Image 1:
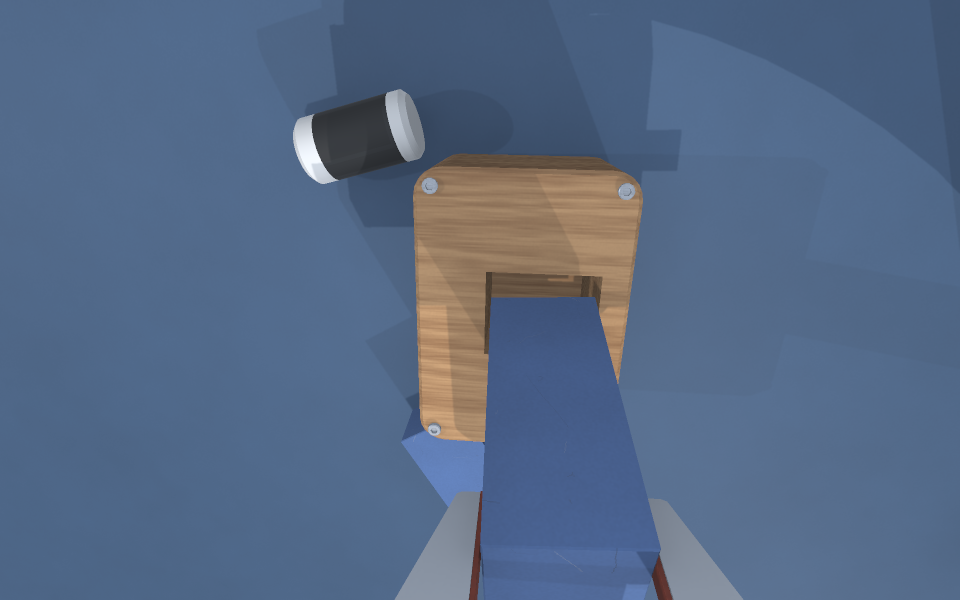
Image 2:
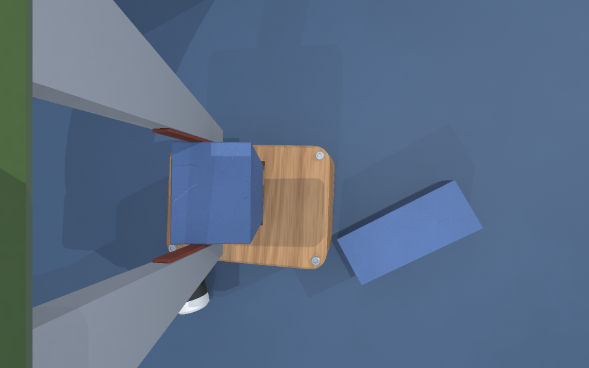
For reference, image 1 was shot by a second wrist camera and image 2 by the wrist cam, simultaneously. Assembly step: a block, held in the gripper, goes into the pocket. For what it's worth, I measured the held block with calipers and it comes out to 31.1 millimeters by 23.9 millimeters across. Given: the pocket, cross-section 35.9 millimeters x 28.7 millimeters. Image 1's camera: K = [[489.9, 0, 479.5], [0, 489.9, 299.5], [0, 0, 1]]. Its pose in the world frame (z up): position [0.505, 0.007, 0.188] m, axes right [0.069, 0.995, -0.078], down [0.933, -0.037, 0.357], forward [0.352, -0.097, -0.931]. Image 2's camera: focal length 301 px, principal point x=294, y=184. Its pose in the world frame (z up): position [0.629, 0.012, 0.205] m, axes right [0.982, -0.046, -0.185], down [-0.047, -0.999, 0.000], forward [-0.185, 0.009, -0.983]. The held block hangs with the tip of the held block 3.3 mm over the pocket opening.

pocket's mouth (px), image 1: x=541, y=316
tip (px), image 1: x=541, y=327
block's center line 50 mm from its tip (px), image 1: x=553, y=461
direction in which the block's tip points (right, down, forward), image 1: [0.04, -0.57, 0.82]
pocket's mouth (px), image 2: x=239, y=192
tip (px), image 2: x=241, y=192
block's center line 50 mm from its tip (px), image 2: x=226, y=192
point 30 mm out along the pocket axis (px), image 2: x=216, y=194
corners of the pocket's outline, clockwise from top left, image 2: x=217, y=160, x=265, y=161, x=262, y=225, x=214, y=222
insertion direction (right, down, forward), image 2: [0.19, 0.00, 0.98]
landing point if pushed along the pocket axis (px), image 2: x=243, y=192
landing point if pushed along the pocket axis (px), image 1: x=540, y=323

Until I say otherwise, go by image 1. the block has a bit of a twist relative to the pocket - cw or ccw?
ccw

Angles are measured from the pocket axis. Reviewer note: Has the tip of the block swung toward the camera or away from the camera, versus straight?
The tip has swung 14° toward the camera.

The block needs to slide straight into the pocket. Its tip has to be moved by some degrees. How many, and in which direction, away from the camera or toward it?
14 degrees, away from the camera.

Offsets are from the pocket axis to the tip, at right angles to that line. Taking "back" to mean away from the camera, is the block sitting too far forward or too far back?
too far back

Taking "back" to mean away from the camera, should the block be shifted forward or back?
forward

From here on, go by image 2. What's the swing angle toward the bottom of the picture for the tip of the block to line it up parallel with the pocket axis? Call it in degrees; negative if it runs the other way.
0
